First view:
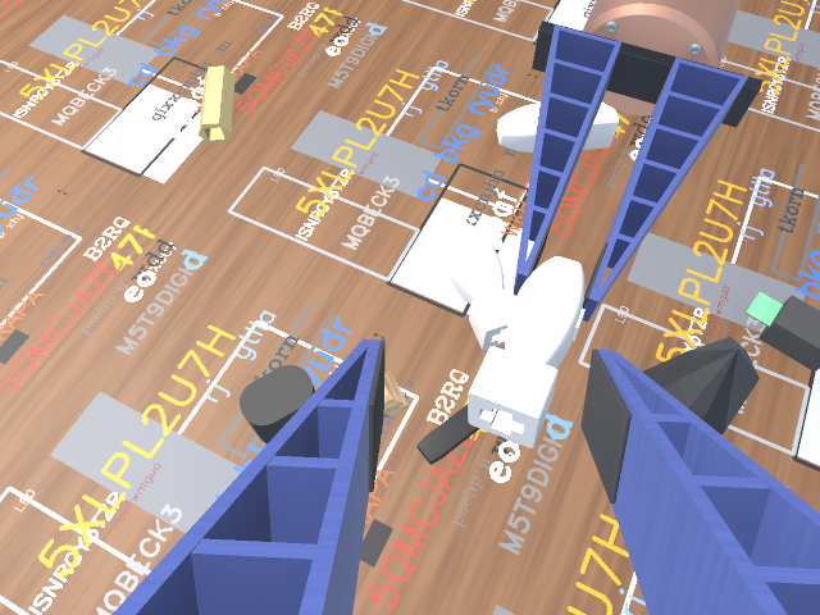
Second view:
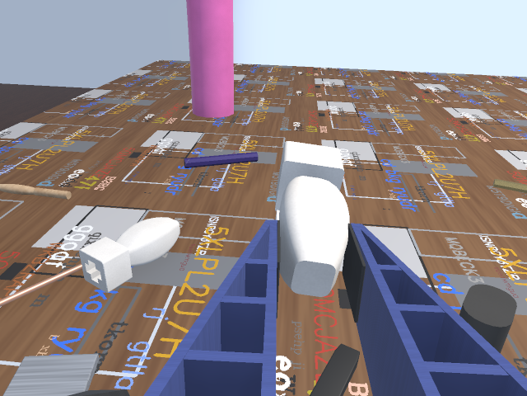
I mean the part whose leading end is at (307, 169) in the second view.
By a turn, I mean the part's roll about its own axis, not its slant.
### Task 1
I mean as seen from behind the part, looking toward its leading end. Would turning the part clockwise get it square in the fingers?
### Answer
No
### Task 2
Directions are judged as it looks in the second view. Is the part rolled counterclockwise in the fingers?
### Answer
No
